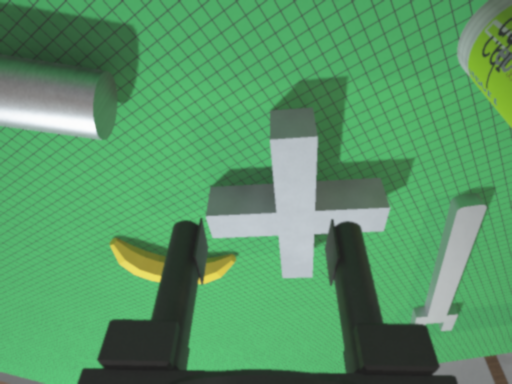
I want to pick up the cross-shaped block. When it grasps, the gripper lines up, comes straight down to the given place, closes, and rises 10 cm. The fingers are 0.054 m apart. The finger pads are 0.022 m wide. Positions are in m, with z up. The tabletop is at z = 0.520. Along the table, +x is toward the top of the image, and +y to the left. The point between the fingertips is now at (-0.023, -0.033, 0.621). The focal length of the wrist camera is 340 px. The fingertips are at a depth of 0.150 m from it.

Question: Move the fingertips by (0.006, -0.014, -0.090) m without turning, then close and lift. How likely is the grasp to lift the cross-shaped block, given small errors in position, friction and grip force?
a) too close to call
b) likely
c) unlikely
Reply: a

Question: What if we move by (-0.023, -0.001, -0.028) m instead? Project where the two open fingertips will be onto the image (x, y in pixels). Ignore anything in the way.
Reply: (218, 217) and (317, 218)

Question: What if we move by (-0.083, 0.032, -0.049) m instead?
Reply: (182, 246) and (257, 247)

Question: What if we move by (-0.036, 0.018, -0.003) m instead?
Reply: (180, 267) and (282, 269)

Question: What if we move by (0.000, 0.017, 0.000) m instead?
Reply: (168, 232) and (289, 233)

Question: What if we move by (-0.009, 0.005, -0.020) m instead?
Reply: (203, 212) and (310, 212)

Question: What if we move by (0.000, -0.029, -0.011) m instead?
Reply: (270, 215) and (387, 216)

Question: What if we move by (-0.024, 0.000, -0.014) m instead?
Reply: (213, 238) and (317, 239)

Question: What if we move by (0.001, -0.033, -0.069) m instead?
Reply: (276, 136) and (370, 136)
